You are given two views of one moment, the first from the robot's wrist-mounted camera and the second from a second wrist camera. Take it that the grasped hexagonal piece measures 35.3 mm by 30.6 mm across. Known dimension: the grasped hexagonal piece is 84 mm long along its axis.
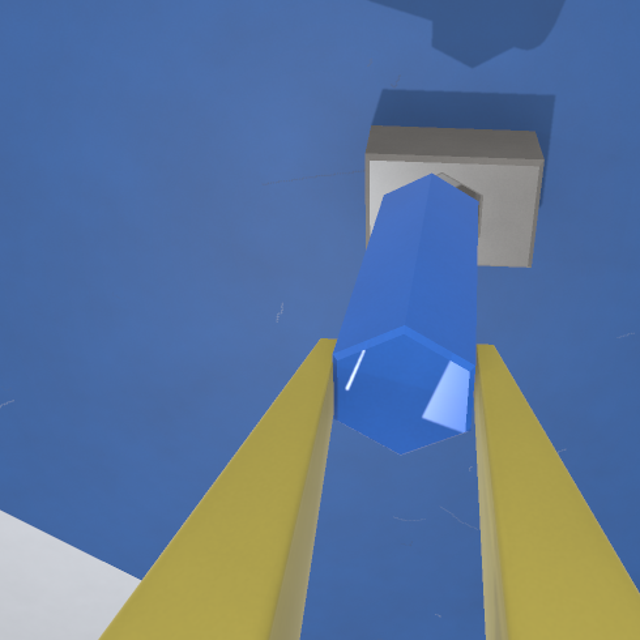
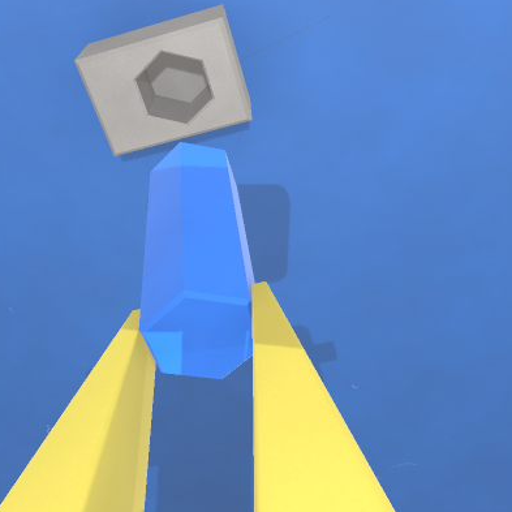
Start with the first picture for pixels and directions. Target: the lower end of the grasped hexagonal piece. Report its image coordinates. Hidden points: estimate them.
(430, 221)

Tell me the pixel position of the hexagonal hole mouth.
(440, 215)

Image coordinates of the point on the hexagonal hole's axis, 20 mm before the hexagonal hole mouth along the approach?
(440, 241)

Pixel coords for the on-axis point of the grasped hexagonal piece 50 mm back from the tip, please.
(416, 307)

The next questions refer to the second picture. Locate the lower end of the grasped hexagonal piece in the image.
(194, 177)

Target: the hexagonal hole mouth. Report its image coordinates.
(174, 89)

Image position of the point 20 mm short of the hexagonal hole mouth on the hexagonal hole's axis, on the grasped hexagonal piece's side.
(170, 105)

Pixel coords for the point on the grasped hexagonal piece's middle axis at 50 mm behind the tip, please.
(199, 258)

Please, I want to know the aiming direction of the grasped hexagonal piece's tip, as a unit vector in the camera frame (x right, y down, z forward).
[-0.06, -0.48, 0.88]

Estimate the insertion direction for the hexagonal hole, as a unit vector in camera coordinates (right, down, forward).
[0.02, -0.44, 0.90]

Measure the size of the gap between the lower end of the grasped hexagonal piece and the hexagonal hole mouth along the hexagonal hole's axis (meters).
0.0445 m

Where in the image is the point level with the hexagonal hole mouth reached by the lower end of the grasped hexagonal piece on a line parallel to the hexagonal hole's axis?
(199, 132)

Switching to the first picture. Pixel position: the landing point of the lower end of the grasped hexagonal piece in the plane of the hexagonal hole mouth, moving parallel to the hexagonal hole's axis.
(430, 162)

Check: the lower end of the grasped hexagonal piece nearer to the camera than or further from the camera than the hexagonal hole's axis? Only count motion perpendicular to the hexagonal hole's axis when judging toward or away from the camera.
Nearer

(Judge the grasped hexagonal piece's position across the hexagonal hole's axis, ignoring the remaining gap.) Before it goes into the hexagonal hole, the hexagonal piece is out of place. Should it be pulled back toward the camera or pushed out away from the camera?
Pushed out

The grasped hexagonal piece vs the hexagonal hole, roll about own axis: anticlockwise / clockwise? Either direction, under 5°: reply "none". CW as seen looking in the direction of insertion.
none

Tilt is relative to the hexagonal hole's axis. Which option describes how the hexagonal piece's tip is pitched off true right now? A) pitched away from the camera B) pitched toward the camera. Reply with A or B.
A
